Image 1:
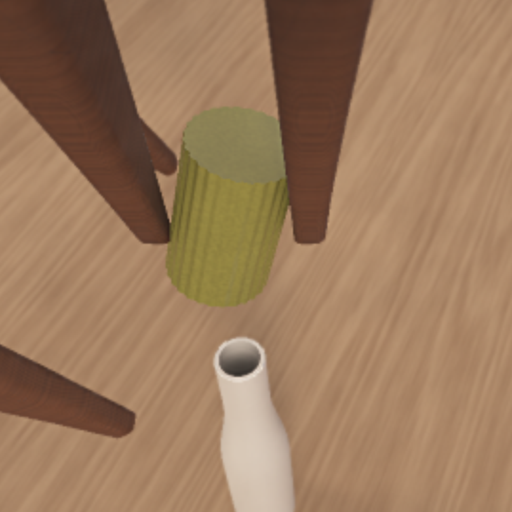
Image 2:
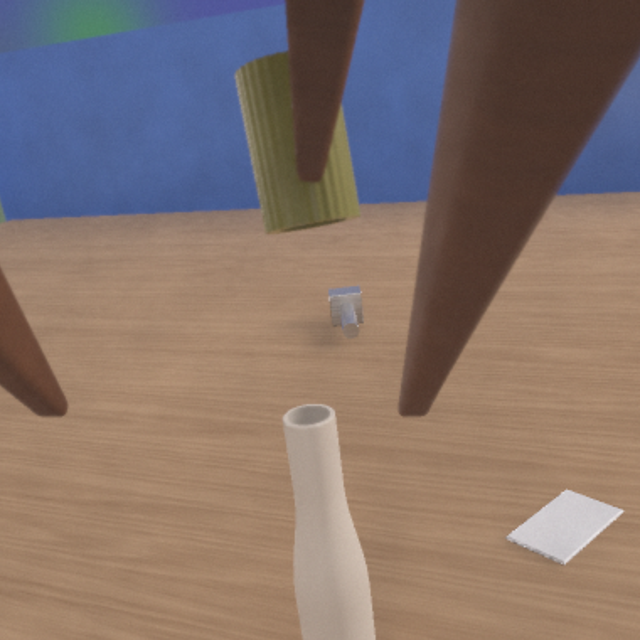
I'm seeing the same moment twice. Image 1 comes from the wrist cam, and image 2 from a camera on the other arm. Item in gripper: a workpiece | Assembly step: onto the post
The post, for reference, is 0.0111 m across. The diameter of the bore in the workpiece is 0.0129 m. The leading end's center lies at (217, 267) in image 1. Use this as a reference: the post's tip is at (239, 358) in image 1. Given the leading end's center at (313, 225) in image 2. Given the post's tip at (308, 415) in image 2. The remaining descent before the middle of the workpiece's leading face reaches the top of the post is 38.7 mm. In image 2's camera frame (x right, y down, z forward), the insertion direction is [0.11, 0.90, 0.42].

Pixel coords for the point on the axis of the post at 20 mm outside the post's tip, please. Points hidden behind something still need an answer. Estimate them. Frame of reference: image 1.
(230, 304)
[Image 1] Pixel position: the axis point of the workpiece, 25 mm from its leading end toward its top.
(240, 158)
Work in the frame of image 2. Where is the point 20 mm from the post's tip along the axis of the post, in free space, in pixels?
(296, 324)
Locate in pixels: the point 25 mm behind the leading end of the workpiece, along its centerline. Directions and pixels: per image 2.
(287, 84)
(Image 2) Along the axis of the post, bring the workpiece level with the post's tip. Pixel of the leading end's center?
(335, 411)
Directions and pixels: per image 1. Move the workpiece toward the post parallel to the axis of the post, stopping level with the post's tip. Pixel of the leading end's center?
(238, 381)
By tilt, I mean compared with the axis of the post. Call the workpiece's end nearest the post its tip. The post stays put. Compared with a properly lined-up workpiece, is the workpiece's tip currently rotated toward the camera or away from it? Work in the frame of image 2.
The tip is rotated 14.2° toward the camera.
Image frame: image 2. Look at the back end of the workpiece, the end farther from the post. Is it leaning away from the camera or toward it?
Away
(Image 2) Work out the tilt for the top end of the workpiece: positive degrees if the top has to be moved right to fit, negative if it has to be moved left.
+3.4°
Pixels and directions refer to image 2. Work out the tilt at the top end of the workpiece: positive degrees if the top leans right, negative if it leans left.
-3.4°
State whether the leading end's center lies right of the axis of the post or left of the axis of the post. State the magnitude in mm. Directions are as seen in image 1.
Left, 1 mm
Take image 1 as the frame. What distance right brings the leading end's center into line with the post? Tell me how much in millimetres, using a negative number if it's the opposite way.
1
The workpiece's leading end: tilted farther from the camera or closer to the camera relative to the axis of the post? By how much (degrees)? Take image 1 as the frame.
Closer, 0.8°
